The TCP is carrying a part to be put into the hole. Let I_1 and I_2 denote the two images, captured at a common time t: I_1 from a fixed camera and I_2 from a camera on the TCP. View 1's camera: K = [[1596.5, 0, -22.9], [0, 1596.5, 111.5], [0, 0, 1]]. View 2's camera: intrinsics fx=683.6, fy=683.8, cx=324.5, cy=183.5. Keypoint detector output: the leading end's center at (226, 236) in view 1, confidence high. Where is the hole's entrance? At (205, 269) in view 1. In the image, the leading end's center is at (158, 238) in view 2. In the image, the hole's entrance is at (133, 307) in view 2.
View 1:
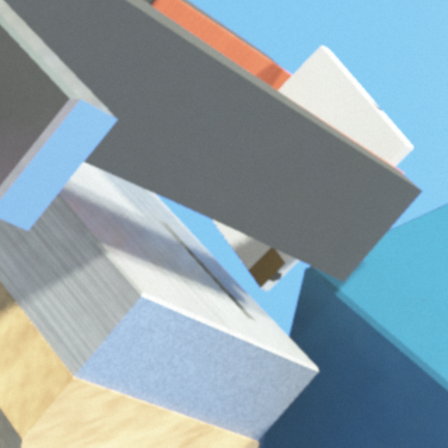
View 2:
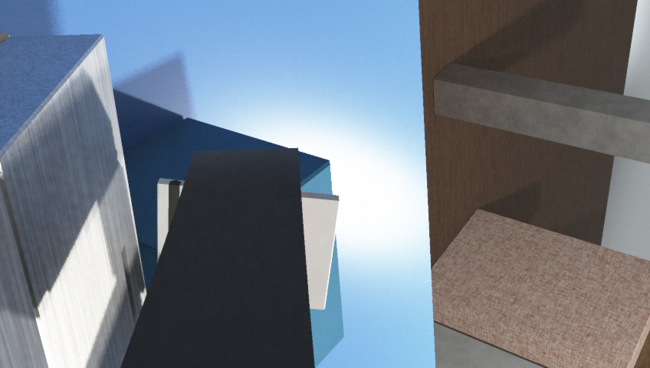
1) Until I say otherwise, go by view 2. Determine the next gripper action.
Tilt the part's tail end 8 degrees toward the top of the picture, pivoting on its leading end. Shift the part 12.0 mm toward the bottom of the picture and 3.6 mm to the near side. Then push it straight in.
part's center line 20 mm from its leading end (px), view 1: (312, 149)
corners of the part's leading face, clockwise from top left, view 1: (186, 184), (194, 188), (267, 291), (260, 288)
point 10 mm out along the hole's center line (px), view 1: (247, 219)
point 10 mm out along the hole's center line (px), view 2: (190, 304)
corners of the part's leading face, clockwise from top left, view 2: (159, 178), (159, 289), (156, 295), (156, 183)
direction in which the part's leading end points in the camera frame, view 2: [-0.99, -0.10, -0.06]
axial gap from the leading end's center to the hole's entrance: 3.8 mm
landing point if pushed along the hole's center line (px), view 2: (137, 239)
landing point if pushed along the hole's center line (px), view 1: (211, 254)
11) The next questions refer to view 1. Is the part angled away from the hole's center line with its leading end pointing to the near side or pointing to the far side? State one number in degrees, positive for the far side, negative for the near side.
6
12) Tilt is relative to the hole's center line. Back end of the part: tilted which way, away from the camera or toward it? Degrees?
Toward the camera, 6°
